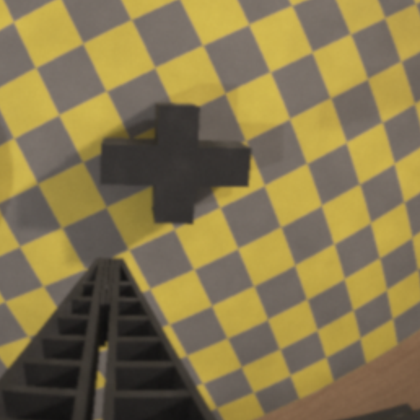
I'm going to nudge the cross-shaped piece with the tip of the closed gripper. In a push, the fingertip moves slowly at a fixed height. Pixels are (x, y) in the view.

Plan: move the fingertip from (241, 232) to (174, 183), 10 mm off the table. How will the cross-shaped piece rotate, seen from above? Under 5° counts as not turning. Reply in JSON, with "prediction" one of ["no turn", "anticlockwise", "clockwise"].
{"prediction": "clockwise"}
